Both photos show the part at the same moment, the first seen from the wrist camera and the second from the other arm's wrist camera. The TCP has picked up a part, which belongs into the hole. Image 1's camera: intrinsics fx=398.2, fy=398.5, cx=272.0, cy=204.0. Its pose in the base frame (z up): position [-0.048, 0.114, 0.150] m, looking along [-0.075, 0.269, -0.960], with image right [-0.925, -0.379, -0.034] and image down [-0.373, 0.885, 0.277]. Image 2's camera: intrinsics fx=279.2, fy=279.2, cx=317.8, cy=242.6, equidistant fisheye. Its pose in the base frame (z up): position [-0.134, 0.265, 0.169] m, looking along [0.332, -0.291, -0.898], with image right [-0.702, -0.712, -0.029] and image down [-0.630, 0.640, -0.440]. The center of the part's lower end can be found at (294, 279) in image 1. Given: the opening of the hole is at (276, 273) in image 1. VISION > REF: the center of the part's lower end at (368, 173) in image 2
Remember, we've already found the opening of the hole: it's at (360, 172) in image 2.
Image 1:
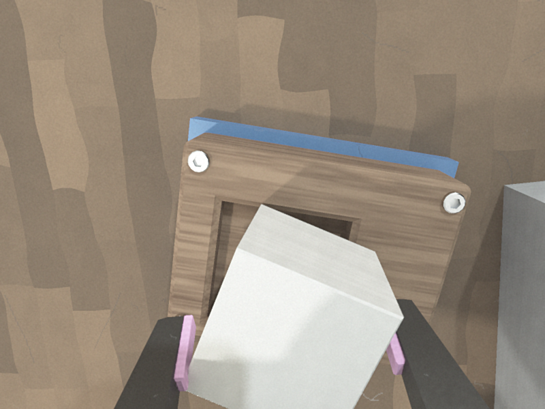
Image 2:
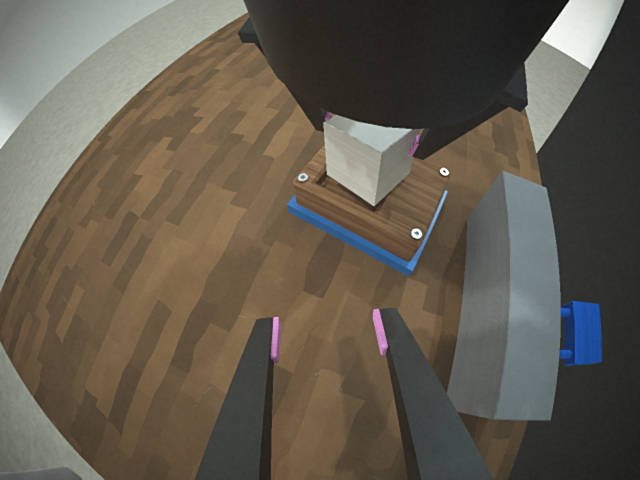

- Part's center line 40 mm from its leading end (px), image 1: (285, 355)
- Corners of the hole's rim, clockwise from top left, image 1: (220, 202), (353, 223), (327, 338), (206, 319)
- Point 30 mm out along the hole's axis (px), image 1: (273, 327)
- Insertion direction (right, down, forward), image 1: [0.03, -0.28, 0.96]
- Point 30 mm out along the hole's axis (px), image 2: (365, 138)
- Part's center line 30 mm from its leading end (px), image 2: (372, 136)
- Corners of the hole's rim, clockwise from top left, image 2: (347, 142), (401, 166), (375, 210), (315, 181)
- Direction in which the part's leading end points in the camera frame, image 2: [0.07, 0.50, 0.86]
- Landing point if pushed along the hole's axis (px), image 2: (368, 176)
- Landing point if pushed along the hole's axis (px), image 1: (294, 275)
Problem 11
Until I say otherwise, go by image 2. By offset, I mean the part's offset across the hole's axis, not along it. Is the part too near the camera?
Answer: Yes
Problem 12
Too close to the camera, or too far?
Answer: Too close.
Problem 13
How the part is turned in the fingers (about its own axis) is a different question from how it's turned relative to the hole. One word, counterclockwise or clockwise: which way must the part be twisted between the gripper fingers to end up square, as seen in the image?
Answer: counterclockwise
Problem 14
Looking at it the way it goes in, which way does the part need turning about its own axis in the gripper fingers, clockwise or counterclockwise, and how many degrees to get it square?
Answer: 26.6° counterclockwise
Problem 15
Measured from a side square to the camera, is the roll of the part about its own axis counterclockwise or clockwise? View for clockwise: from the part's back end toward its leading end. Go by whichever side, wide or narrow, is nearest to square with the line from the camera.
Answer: Clockwise
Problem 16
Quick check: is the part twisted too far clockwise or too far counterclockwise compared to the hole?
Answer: clockwise
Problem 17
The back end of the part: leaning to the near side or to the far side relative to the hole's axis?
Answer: Far side
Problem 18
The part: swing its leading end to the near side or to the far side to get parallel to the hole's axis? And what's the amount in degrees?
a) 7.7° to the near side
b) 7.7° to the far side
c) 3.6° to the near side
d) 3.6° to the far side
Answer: d
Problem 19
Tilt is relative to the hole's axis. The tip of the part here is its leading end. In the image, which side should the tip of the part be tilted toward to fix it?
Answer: Left
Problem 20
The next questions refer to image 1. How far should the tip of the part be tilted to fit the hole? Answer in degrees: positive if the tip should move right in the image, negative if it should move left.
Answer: -3.8°
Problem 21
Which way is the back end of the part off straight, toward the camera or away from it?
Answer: Toward the camera, by 2.9°.
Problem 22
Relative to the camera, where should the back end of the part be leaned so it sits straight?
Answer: Away from the camera
